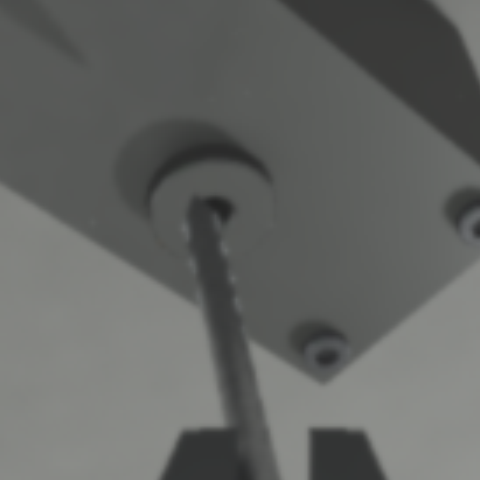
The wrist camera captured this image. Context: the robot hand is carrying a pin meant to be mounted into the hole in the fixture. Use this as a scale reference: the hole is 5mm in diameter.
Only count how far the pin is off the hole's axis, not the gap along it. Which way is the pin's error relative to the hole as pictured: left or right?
Left

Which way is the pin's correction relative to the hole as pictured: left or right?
Right

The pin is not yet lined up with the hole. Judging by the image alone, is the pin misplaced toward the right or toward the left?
Toward the left

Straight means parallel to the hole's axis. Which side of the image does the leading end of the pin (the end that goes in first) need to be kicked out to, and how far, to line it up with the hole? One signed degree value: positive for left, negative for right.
-2°

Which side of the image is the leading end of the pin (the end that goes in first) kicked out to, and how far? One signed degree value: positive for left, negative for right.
2°

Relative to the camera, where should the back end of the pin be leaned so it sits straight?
Away from the camera

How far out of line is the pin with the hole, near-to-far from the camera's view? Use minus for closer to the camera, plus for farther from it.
-8.3 mm

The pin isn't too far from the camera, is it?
No, it isn't.
